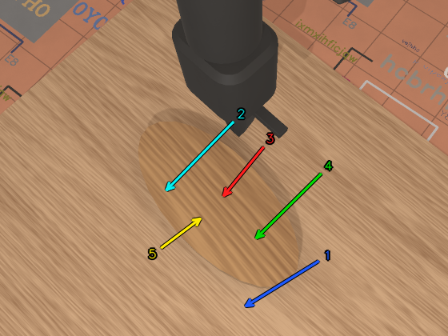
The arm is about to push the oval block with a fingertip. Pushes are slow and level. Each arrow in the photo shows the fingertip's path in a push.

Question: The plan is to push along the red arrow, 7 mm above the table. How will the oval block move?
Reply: It slides along with almost no turn.
